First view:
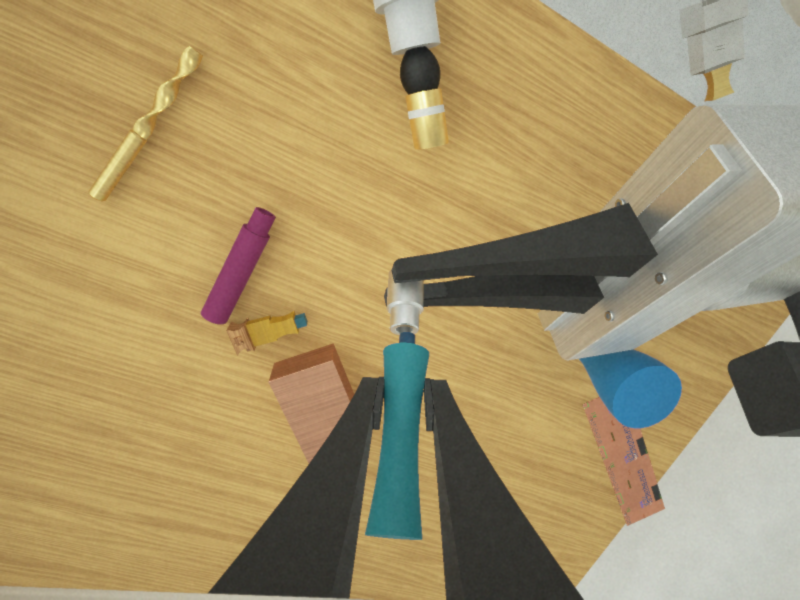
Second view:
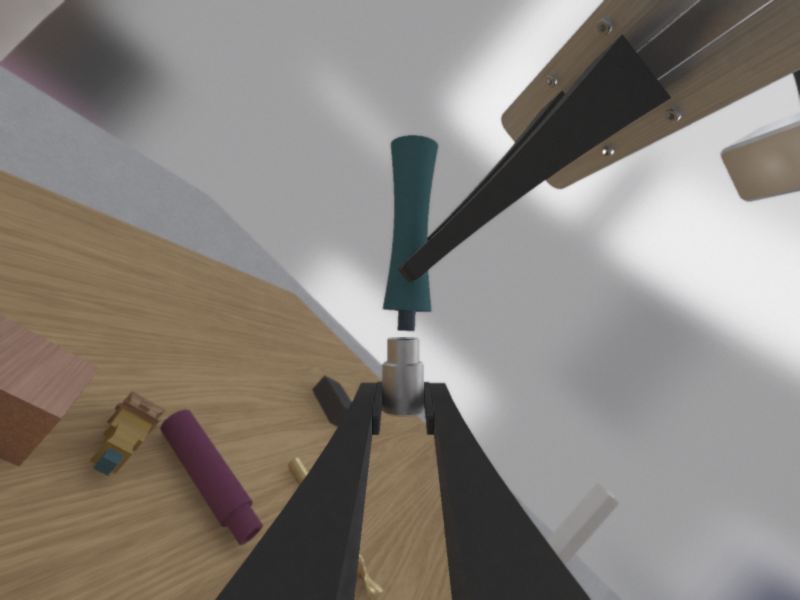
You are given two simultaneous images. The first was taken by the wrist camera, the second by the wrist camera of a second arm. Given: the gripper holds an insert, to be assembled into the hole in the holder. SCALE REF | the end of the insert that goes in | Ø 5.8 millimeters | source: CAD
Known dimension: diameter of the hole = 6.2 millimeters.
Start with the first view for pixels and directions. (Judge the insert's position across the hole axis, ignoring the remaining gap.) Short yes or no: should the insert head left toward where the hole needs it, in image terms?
Yes
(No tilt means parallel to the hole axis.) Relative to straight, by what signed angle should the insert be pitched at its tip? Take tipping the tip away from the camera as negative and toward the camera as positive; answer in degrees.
+3°
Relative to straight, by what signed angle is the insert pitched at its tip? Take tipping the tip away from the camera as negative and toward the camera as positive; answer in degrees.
-3°
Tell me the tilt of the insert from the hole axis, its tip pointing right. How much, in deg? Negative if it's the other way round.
2
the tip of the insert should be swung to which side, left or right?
left
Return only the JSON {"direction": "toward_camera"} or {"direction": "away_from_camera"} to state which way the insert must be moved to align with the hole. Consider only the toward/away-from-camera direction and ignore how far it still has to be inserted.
{"direction": "away_from_camera"}
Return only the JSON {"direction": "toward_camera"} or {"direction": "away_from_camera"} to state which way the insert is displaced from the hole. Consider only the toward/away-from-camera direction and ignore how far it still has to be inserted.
{"direction": "toward_camera"}
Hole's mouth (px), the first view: (404, 330)
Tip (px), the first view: (407, 335)
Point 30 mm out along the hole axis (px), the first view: (401, 414)
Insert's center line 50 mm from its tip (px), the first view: (396, 488)
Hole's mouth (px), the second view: (403, 337)
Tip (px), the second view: (406, 331)
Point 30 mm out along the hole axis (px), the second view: (403, 246)
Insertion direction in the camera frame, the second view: [0.00, 1.00, -0.05]
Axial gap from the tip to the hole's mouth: 2.2 mm
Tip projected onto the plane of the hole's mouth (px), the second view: (406, 338)
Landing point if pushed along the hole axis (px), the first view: (407, 329)
